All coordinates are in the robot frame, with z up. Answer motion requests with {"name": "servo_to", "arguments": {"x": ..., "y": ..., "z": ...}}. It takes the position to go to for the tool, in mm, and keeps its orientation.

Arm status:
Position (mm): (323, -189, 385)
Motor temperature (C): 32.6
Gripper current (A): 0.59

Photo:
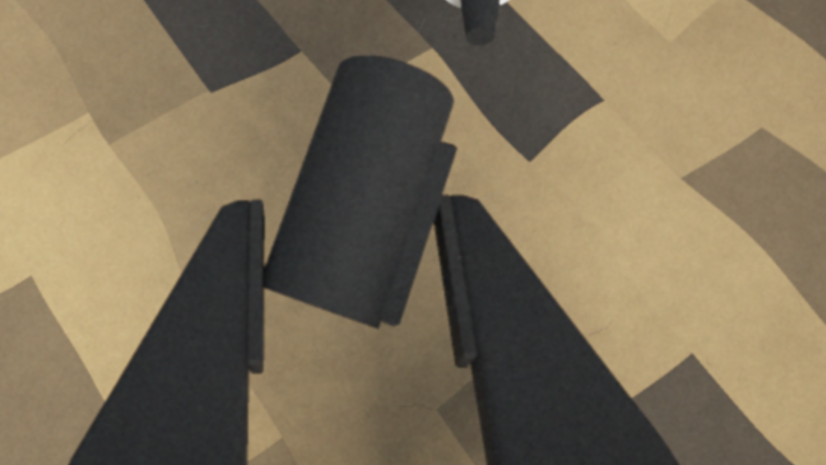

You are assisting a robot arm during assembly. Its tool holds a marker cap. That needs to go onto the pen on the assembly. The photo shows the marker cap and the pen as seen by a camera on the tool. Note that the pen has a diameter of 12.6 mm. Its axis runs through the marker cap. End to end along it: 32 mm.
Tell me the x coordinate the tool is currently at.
323
